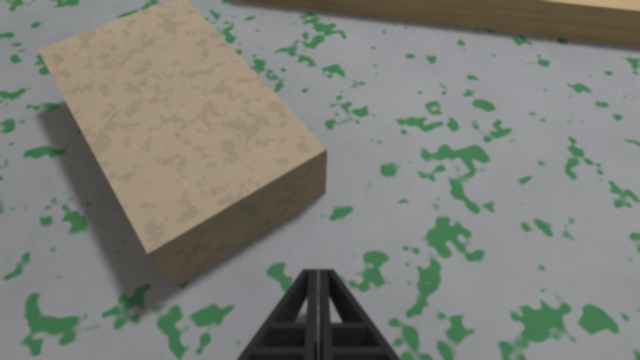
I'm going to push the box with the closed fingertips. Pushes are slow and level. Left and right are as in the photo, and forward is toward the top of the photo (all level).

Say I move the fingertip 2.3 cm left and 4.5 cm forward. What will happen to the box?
It slides, and turns counterclockwise by about 5° (seen from above).
